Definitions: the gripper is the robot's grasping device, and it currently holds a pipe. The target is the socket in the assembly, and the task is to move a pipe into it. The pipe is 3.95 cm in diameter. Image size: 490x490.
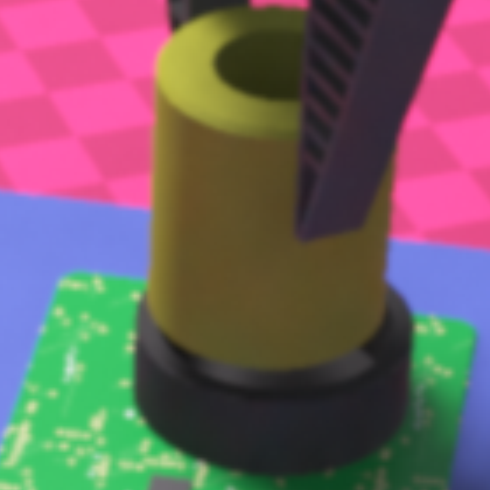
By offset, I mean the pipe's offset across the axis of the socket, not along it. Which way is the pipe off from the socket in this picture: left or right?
left

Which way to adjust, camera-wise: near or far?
Far.

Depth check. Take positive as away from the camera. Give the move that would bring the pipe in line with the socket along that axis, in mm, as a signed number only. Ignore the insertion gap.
+5

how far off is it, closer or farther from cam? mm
closer, 5 mm
